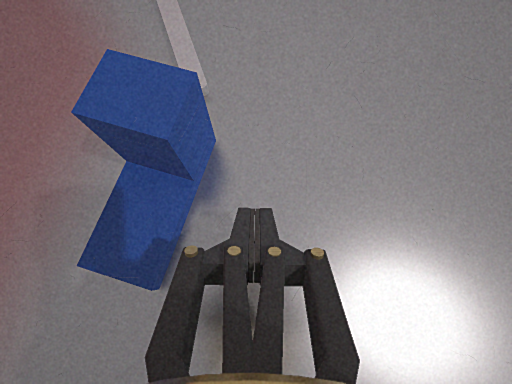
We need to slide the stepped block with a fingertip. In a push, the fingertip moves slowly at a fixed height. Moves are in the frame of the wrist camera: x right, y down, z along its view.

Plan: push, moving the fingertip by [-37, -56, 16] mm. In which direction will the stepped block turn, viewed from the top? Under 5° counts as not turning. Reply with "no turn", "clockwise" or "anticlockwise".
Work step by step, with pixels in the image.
The push goes from [254, 217] to [185, 108].
In the image, it goes mostly up.
The center of mass is at [155, 155]. Projected to the push's height, it's at [144, 143].
The push's line passes right of the center of mass.
Pushing up, right of the center of mass, turns it counterclockwise.
Answer: anticlockwise
